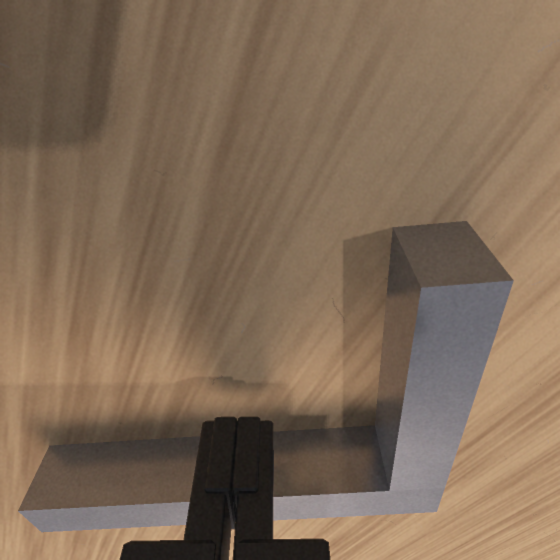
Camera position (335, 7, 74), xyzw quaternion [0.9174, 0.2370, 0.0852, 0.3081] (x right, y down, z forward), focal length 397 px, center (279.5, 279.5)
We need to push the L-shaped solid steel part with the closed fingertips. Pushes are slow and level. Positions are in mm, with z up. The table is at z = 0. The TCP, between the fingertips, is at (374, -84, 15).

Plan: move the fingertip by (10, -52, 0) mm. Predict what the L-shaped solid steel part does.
It slides, and turns counterclockwise by about 15° (seen from above).

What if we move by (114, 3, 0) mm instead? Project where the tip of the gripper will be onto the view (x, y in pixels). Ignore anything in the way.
(536, 519)

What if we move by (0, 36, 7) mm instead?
(312, 384)

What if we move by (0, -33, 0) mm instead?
(193, 490)

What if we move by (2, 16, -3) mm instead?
(275, 398)
